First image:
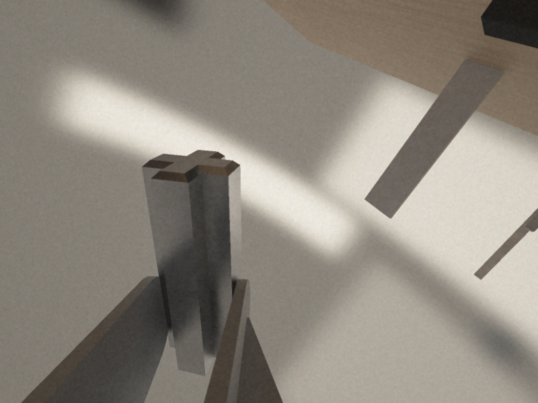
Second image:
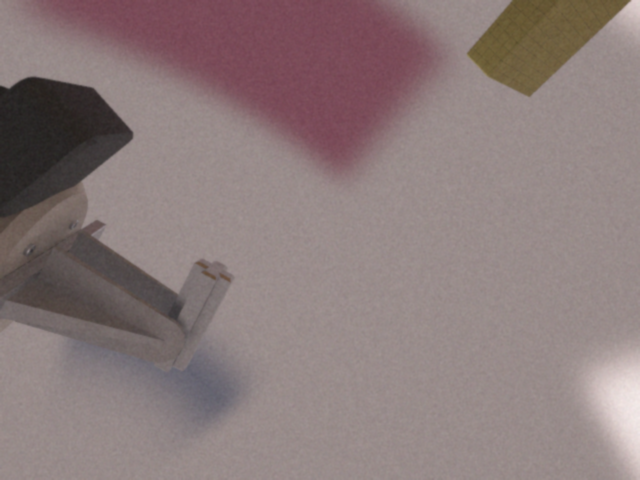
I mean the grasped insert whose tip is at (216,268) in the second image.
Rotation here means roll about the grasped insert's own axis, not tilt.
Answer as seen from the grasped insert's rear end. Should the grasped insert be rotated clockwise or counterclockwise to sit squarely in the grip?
Clockwise

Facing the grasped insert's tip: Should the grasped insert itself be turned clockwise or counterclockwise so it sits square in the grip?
Counterclockwise
